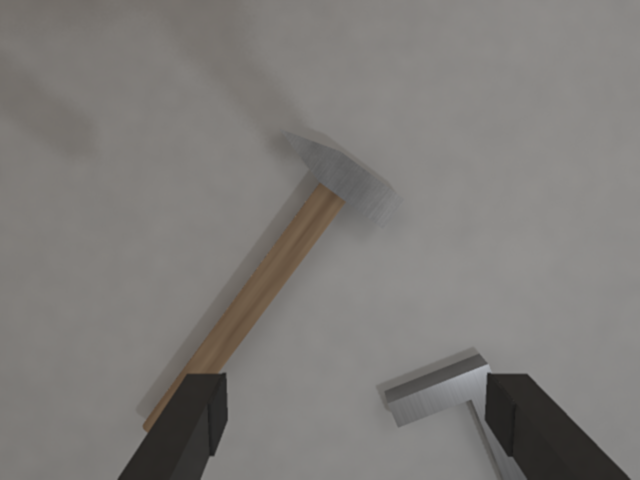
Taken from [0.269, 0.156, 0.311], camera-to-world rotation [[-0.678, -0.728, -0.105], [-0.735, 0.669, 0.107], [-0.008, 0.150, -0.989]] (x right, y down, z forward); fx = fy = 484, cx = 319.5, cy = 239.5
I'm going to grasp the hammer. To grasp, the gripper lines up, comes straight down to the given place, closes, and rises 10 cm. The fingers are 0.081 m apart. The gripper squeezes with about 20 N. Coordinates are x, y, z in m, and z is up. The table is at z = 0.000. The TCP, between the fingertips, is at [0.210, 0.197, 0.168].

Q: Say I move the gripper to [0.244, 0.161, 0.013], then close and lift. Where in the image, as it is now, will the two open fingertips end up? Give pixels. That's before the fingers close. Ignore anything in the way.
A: [279, 203] and [411, 202]

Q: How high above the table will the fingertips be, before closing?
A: 0.013 m

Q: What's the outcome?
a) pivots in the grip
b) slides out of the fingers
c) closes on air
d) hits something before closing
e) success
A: e

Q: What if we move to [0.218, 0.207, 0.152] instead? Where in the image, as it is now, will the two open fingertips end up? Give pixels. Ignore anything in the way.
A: [199, 378] and [432, 378]

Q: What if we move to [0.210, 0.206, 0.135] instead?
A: [227, 370] and [438, 370]

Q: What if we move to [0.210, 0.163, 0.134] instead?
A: [308, 297] and [524, 297]

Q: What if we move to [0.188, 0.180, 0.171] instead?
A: [314, 415] and [576, 416]
